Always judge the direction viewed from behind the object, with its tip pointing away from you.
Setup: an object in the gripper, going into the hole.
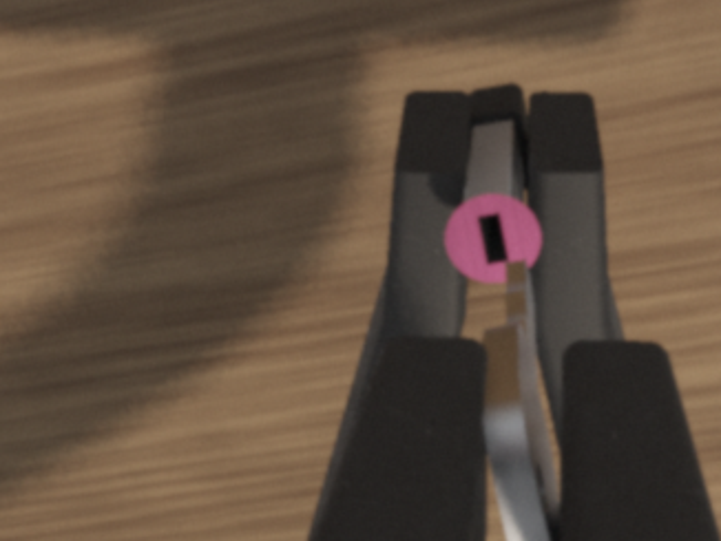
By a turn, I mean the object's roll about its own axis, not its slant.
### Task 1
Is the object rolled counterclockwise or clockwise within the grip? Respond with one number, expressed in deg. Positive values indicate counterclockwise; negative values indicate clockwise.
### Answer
13
